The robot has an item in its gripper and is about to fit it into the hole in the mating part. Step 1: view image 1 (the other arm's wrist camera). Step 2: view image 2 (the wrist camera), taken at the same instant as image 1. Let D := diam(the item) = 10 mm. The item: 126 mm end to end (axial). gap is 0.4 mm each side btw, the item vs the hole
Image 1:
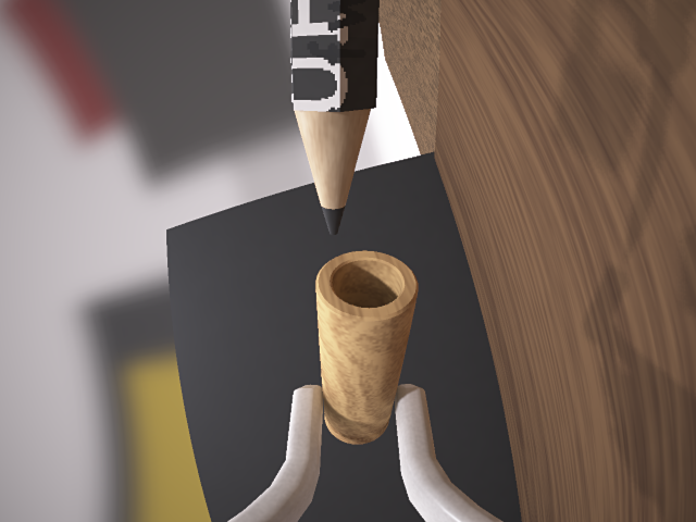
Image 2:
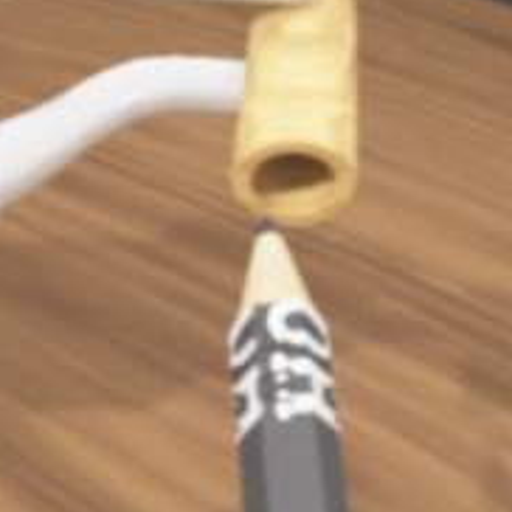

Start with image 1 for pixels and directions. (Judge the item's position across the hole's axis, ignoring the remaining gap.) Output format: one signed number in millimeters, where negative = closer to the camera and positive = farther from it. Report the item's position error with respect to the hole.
-4
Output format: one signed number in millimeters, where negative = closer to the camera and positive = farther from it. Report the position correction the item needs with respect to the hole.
4
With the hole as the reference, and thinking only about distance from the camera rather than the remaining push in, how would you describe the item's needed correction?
Further from the camera
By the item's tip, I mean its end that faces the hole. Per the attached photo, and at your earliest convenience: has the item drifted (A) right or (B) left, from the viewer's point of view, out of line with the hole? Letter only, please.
B
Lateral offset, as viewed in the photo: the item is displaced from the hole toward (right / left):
Left
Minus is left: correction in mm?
5 mm
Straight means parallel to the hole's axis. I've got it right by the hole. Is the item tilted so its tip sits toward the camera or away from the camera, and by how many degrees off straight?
Tip toward the camera, 7°
